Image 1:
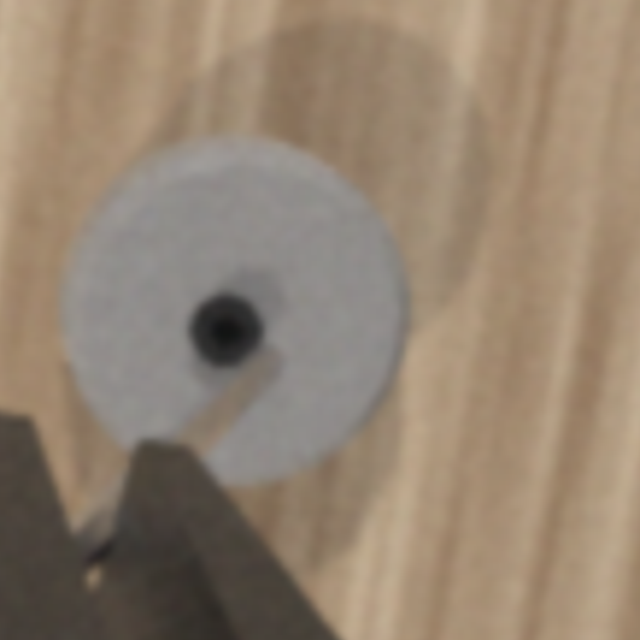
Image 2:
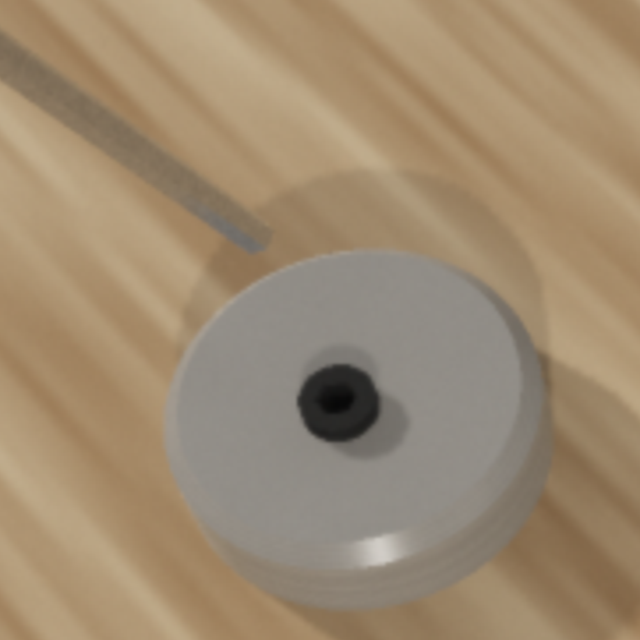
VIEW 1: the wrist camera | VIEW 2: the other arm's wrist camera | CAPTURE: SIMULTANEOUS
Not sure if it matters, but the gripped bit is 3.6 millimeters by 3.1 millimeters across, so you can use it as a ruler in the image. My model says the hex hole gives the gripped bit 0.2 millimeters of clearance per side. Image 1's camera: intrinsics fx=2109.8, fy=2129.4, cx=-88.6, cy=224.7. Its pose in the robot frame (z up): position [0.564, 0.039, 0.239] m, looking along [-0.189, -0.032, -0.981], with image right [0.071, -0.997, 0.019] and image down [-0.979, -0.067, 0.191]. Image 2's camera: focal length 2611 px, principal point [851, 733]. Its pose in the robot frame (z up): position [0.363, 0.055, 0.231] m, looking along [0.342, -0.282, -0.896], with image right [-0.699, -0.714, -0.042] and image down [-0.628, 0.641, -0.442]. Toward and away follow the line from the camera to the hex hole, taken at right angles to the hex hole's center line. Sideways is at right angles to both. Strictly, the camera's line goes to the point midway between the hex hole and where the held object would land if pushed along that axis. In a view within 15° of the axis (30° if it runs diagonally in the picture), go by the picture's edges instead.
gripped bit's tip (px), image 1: [268, 361]
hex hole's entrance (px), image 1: [228, 333]
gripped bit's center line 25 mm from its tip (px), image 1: [216, 412]
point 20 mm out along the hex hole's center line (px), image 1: [260, 381]
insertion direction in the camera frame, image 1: [-0.02, -0.19, 0.98]
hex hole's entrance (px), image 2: [336, 397]
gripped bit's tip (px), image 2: [258, 237]
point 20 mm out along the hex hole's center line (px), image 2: [290, 278]
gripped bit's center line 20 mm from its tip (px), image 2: [134, 149]
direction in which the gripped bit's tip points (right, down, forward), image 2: [0.32, 0.20, 0.92]
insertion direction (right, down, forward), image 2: [0.04, 0.44, 0.90]
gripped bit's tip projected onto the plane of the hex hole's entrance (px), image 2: [316, 380]
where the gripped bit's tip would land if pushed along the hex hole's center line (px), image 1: [229, 306]
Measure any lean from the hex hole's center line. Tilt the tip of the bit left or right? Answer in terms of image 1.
Left
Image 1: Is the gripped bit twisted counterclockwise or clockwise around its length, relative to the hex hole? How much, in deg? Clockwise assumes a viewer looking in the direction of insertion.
0°
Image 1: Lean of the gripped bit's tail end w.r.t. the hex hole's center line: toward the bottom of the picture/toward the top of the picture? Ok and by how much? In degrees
4° up
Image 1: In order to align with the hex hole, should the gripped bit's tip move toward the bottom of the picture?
yes
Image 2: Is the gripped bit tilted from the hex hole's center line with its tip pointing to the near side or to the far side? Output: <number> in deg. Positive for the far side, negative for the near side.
+6
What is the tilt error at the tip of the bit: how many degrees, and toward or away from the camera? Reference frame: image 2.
6° away from the camera
